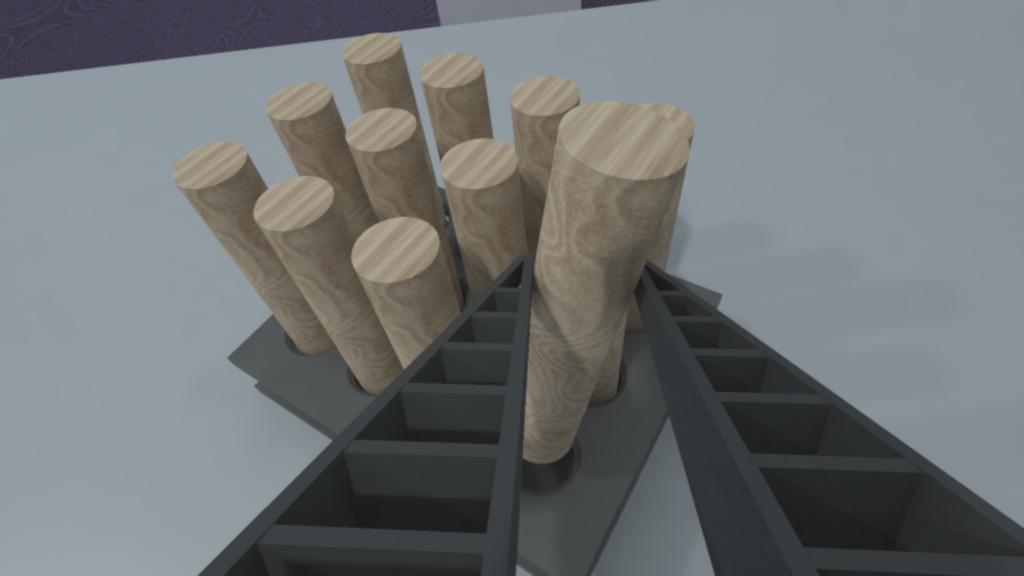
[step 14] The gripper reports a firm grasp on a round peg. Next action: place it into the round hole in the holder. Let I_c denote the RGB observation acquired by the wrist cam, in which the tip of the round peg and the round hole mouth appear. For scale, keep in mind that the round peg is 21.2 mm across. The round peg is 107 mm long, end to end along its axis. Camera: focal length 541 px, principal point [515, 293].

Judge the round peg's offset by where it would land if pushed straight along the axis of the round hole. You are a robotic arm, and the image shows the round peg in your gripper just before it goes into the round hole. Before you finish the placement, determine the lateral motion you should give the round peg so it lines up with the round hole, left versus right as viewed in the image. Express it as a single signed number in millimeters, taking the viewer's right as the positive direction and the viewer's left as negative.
-0.8 mm
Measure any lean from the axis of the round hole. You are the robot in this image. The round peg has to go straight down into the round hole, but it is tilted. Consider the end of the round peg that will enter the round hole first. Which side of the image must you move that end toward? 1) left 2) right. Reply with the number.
2
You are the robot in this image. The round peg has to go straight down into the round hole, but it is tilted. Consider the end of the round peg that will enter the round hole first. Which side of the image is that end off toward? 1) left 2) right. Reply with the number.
1
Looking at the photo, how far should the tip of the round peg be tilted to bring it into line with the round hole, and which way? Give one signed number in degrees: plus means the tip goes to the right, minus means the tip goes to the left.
10°
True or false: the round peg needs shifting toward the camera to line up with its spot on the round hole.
True
